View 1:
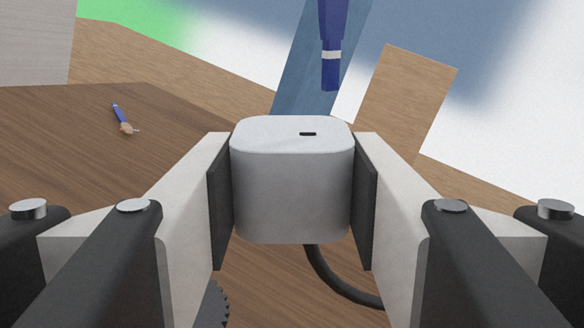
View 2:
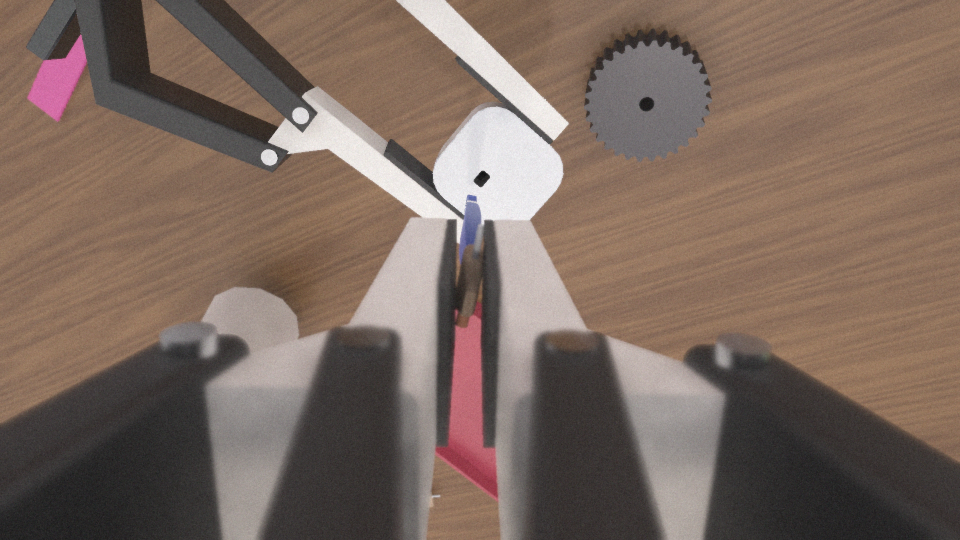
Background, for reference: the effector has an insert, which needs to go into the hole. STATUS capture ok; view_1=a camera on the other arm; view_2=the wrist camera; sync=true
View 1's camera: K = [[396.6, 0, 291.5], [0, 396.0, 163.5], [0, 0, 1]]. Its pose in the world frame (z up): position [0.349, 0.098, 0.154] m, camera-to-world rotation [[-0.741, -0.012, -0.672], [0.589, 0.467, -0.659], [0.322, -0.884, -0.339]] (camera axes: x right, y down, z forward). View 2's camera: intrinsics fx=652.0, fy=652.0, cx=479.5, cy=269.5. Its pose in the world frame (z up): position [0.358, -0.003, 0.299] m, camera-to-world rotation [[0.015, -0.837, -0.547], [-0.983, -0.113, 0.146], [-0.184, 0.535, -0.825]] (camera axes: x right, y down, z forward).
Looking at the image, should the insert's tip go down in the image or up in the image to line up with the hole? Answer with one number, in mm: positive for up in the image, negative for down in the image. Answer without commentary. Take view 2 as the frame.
5
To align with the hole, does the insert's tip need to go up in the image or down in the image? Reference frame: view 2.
Up
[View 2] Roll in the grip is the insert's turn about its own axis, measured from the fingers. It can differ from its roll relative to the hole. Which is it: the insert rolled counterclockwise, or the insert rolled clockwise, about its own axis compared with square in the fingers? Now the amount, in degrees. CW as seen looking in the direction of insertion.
Clockwise, 10°
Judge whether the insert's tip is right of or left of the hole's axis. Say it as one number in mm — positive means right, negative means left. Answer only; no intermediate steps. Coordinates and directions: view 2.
-3
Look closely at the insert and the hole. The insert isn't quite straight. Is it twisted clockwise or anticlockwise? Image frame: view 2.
anticlockwise
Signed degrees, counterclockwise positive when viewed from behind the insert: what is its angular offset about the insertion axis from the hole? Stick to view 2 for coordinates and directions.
+29
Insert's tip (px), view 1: [330, 90]
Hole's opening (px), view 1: [307, 133]
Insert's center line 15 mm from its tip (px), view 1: [332, 28]
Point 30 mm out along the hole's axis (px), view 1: [309, 12]
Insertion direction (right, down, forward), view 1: [0.00, 0.93, 0.38]
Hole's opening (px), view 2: [481, 178]
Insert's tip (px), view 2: [470, 202]
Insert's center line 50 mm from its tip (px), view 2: [469, 252]
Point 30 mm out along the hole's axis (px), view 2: [483, 199]
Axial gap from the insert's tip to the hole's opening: 12 mm
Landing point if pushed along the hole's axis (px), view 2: [471, 194]
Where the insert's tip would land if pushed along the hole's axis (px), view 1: [328, 133]
